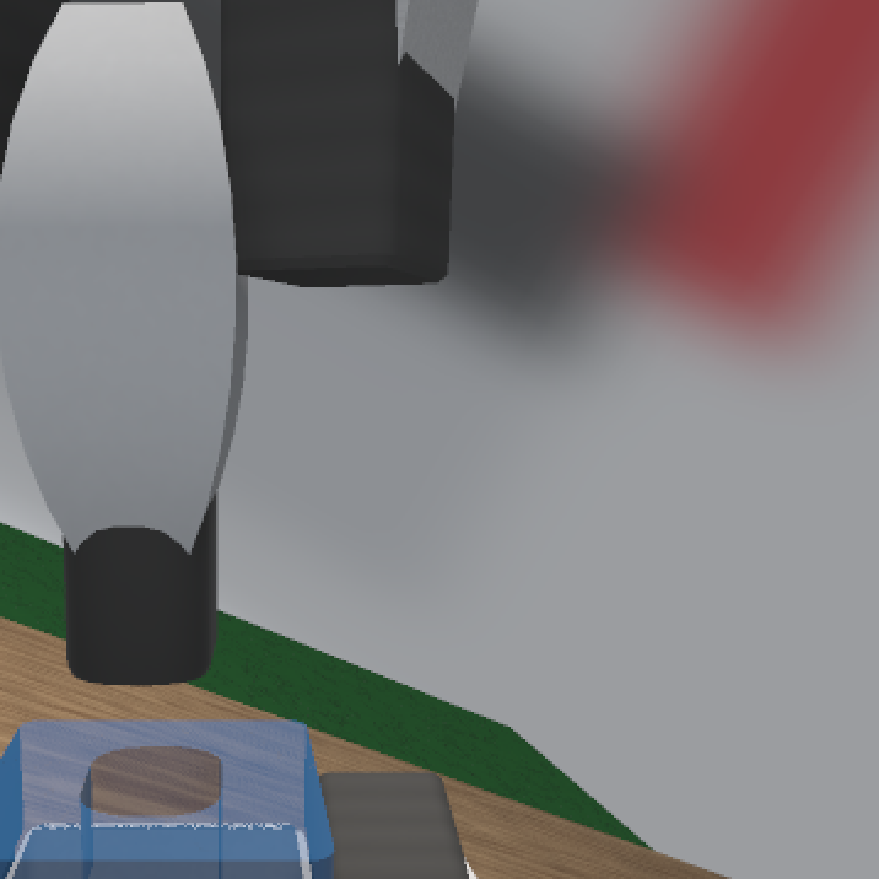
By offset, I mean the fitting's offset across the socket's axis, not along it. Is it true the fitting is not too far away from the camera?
Yes
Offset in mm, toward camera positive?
2 mm
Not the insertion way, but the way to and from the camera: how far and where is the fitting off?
2 mm too close to the camera
